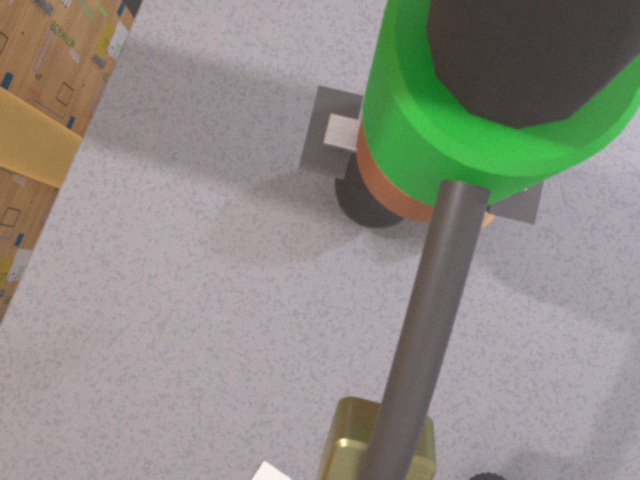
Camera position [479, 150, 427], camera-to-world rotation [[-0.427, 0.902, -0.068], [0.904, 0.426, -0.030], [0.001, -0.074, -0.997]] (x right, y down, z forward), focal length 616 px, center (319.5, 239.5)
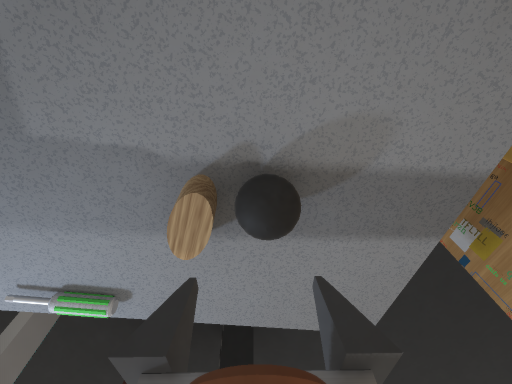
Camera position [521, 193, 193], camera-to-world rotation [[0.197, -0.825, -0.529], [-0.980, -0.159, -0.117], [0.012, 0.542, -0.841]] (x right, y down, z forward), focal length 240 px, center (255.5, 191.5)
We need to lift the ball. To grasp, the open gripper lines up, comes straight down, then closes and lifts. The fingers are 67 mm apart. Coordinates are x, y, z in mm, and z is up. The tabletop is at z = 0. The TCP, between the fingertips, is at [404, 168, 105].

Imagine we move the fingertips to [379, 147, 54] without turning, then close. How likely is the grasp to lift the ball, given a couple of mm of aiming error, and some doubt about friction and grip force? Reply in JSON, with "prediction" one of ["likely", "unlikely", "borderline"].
{"prediction": "unlikely"}
